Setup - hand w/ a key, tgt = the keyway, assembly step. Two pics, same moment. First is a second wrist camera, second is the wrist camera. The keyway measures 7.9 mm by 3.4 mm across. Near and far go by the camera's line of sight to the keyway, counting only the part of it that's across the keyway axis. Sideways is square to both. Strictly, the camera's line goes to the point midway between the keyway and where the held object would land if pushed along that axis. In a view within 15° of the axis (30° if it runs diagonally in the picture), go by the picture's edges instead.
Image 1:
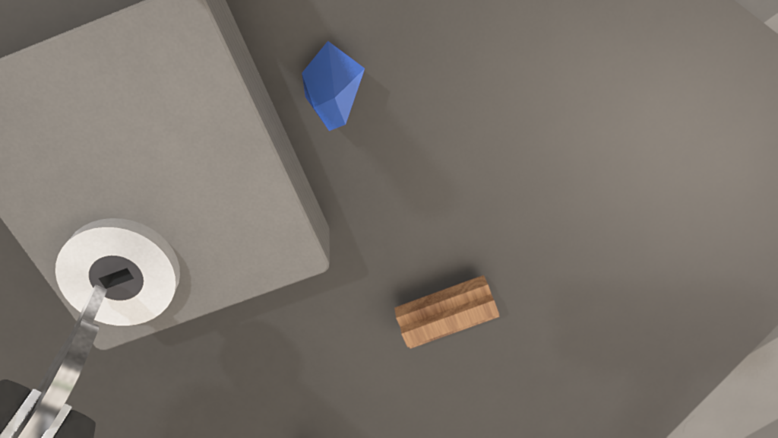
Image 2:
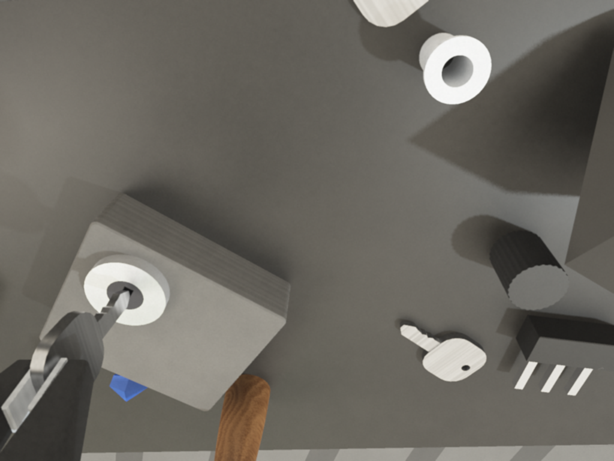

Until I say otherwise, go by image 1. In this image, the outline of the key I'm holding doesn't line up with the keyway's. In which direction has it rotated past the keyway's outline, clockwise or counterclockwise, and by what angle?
Counterclockwise, 33°.

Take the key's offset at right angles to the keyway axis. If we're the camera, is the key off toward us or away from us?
away from us

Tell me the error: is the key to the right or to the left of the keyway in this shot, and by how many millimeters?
To the left, 2.0 millimeters

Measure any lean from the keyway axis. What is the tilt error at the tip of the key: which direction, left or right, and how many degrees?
Left, 5°

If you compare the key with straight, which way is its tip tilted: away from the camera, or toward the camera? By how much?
Toward the camera, 3 degrees

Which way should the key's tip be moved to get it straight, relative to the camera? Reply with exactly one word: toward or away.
away

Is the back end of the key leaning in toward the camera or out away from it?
away
